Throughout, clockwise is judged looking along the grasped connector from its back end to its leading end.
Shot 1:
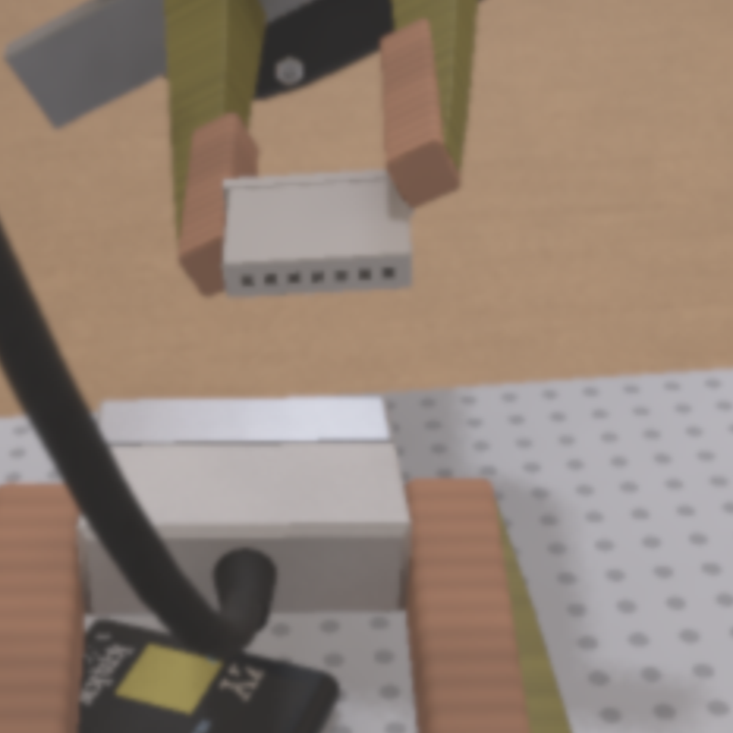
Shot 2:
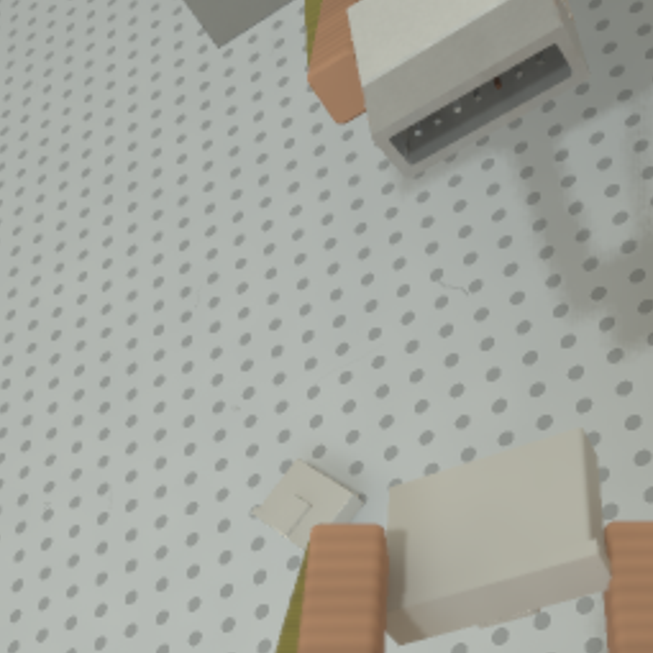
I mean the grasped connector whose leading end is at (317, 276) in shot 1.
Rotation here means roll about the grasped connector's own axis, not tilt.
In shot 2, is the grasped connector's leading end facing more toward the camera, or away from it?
Away

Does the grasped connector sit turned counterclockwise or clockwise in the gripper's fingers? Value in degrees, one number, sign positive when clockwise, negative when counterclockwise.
-24

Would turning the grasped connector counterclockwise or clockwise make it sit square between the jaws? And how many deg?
24 deg clockwise

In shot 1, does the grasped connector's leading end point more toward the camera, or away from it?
Toward
